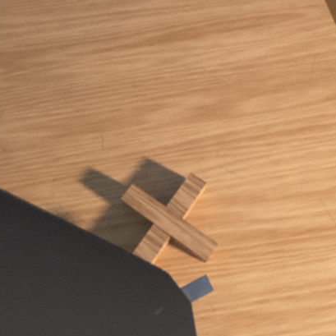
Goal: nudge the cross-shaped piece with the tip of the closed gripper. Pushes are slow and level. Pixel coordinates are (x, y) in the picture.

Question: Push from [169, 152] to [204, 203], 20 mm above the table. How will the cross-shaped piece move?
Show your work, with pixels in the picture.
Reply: In the picture, it goes mostly down.
The center of mass is at [168, 223].
The push's line passes right of the center of mass.
Pushing down, right of the center of mass, turns it clockwise.
Answer: It slides, and turns clockwise by about 35° (seen from above).
